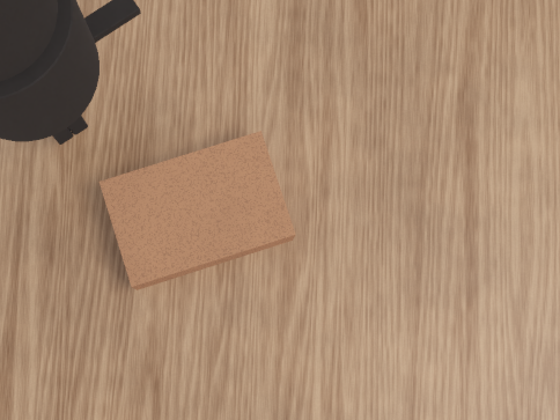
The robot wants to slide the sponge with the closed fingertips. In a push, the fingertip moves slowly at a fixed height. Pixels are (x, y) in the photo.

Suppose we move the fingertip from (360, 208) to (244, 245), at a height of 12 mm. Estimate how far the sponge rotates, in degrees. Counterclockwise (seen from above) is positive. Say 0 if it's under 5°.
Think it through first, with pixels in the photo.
In the photo, it goes mostly left.
The center of mass is at (198, 211).
The push's line passes below the center of mass.
Pushing left, below the center of mass, turns it clockwise.
Answer: -18
